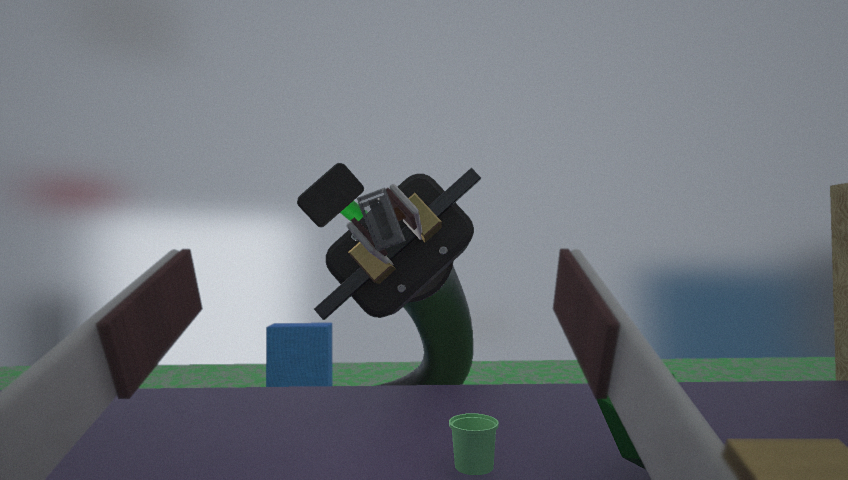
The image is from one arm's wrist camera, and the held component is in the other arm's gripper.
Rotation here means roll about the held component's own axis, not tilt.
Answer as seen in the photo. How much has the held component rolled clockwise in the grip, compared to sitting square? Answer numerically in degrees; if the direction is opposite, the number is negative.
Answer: 21

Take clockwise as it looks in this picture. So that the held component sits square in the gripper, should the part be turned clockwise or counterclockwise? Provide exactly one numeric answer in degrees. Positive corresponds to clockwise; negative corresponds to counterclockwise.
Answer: -21
